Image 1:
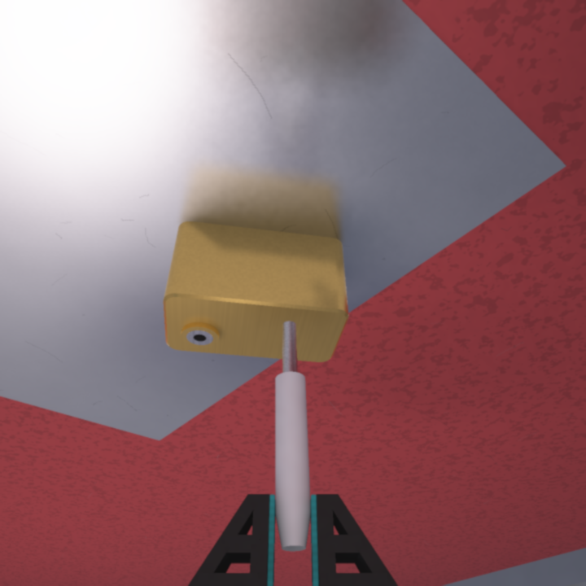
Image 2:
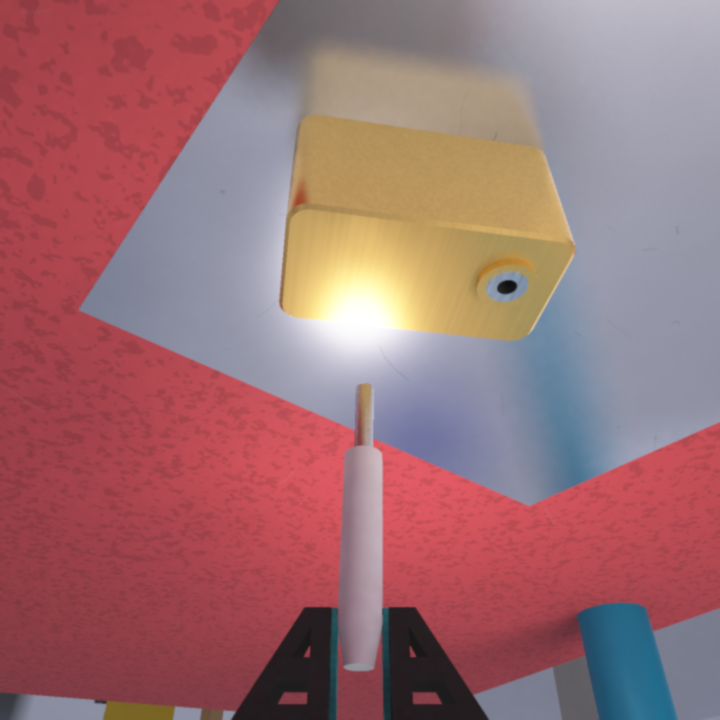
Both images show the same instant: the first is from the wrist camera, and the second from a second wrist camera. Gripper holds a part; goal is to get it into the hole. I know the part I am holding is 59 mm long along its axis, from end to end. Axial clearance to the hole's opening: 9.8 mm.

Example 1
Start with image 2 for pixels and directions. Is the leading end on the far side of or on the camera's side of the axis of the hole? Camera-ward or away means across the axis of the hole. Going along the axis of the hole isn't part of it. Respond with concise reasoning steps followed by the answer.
Image 2: leading end at (364, 386), hole at (507, 287)
Image 1: leading end at (289, 323), hole at (199, 337)
Let g be the gap along the axis, d the offset away from image 2's camera, and s the offset to the right in image 2
s ≈ -32.8 mm
In image 2 it looks 14.7 mm out along the axis: 0.72 g + 0.69 d + 0.12 s = 14.7
In image 1 it looks -7.1 mm out along the axis: 0.83 g - 0.51 d + 0.2 s = -7.1
Solving: g = 9.7 mm, d = 16.9 mm
So: Far side
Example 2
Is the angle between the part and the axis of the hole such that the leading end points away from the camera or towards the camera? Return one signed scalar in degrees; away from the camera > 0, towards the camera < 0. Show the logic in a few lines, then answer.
Leading end at (364, 386)
50 mm back along its center line: (360, 613)
If it were straight, that would be at (366, 614)
The difference has a component of 0.5 px towards the camera
At about 1.95 px/mm, that's 0.5 / 1.95 = 0.3 mm
Its rear end leans asin(0.3 / 50) = 0° that way
So: 0
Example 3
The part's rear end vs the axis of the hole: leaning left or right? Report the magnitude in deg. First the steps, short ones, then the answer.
Leading end at (364, 386)
50 mm back along its center line: (360, 613)
If it were straight, that would be at (366, 614)
The difference has a component of 6.0 px left
At about 5.62 px/mm, that's 6.0 / 5.62 = 1.1 mm
Its rear end leans asin(1.1 / 50) = 1° that way, so its leading end points right
So: Left, 1°
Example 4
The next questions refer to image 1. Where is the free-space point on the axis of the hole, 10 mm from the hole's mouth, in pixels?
(196, 363)
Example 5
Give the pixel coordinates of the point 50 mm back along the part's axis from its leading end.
(292, 505)
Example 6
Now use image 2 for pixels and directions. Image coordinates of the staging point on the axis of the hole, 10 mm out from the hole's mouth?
(514, 322)
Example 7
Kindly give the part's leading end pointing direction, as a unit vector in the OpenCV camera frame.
[0.02, -0.77, 0.63]
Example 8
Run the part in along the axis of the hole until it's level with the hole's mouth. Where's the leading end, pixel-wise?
(364, 353)
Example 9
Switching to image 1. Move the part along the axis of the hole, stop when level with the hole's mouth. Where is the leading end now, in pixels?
(289, 296)
